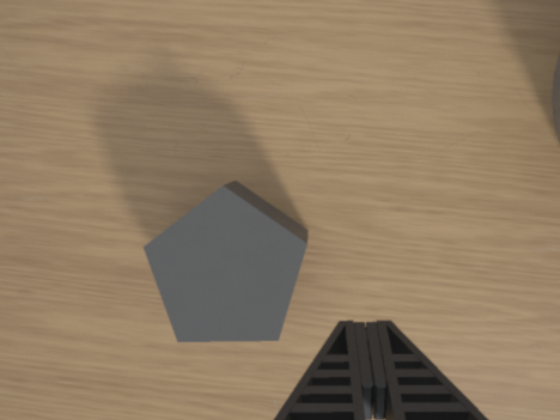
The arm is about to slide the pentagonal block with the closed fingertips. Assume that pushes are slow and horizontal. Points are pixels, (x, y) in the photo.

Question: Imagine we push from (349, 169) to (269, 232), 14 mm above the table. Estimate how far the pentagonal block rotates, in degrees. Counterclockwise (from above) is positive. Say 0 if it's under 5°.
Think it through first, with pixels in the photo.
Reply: In the photo, it goes mostly left.
The center of mass is at (232, 262).
The push's line passes through the center of mass.
Pushing left, through the center of mass, slides it with almost no turn.
Answer: 0
